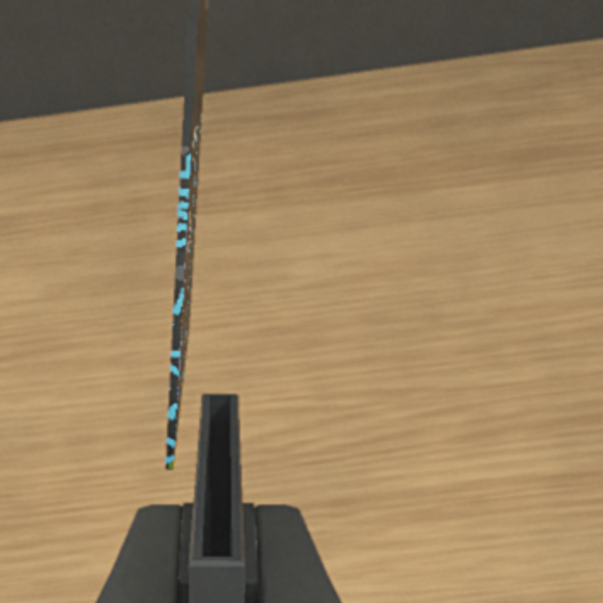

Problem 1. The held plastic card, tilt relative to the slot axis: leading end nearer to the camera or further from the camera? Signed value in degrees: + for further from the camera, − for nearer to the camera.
3
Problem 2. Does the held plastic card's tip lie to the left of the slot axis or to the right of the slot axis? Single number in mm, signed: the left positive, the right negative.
5.0
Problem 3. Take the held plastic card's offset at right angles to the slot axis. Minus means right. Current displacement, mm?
5.0 mm
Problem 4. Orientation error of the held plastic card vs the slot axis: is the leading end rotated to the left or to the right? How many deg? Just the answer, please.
left, 4°
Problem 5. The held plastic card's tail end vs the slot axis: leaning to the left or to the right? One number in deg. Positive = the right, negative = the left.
4
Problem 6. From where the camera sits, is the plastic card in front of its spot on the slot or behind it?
behind
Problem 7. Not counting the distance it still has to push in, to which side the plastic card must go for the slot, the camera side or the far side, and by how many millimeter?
To the camera side, 6.9 mm.
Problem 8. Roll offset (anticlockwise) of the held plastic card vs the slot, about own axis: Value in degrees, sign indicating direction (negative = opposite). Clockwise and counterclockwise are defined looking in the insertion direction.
0
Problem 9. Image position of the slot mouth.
(218, 460)
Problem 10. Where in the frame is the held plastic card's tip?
(179, 386)
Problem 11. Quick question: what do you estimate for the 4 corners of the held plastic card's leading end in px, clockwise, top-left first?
(183, 329), (189, 329), (174, 465), (165, 465)
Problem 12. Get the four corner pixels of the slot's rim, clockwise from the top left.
(209, 394), (230, 395), (232, 557), (201, 556)
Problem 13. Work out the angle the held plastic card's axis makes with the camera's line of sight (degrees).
71°
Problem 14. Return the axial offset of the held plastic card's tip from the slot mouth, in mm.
7.7 mm
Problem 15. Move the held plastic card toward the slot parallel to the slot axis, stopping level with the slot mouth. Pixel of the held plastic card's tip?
(180, 442)
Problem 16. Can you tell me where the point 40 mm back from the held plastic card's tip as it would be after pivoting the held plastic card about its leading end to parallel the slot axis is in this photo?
(174, 50)
